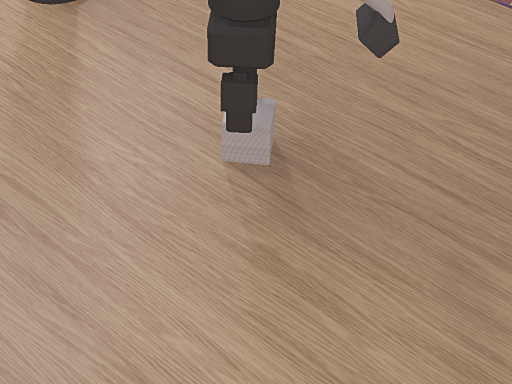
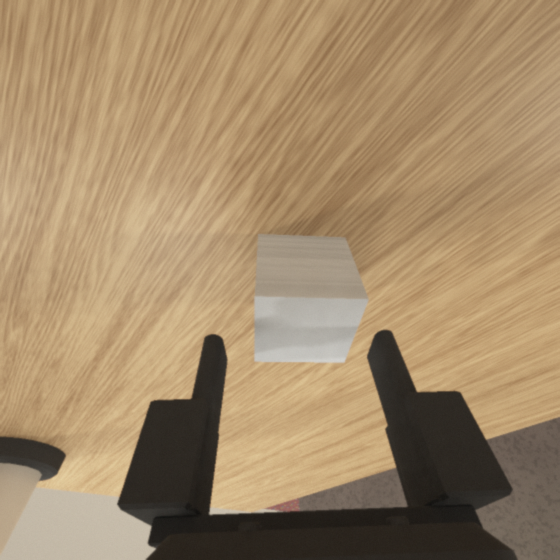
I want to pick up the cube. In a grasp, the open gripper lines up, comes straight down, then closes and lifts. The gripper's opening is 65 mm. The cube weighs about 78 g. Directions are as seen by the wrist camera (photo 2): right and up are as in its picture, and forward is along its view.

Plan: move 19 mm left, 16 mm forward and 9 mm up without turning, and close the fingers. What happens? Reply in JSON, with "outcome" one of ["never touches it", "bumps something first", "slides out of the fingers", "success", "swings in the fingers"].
{"outcome": "bumps something first"}
